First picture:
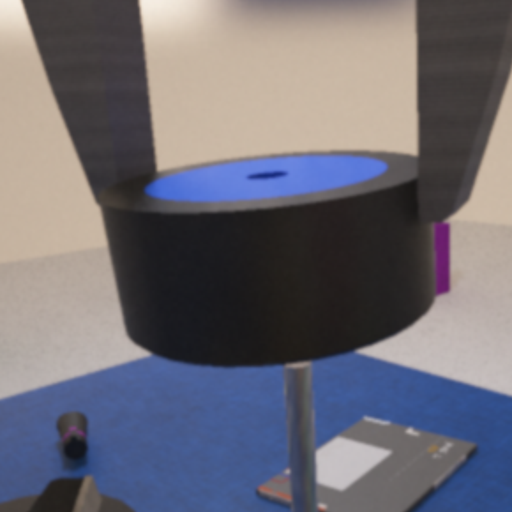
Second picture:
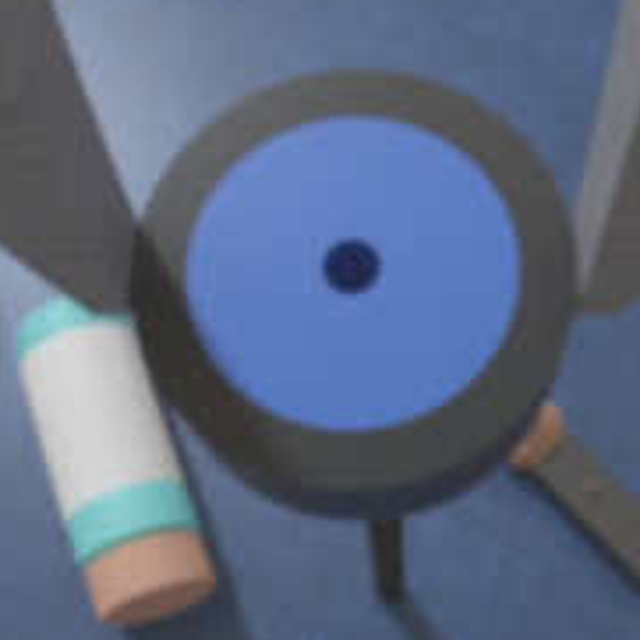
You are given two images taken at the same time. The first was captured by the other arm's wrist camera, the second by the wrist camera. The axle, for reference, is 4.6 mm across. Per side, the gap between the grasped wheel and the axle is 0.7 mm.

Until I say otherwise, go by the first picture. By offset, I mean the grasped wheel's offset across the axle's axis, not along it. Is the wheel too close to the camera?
Yes.
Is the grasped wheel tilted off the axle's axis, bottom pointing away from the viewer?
Yes
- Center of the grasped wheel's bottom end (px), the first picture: (283, 305)
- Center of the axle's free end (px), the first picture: (297, 362)
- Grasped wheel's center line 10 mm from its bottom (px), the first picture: (275, 241)
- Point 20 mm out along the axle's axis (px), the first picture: (290, 239)
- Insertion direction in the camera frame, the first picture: [0.03, 0.96, 0.28]
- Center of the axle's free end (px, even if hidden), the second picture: (368, 336)
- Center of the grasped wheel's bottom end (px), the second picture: (362, 326)
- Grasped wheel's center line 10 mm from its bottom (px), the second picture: (357, 298)
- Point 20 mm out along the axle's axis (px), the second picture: (362, 266)
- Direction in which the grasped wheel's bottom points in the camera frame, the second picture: [0.02, 0.32, 0.95]
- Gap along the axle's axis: 10 mm
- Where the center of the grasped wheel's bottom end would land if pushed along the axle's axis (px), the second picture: (365, 359)
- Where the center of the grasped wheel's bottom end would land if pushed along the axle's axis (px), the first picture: (286, 369)
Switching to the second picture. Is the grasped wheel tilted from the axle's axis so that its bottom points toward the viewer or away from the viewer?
Away
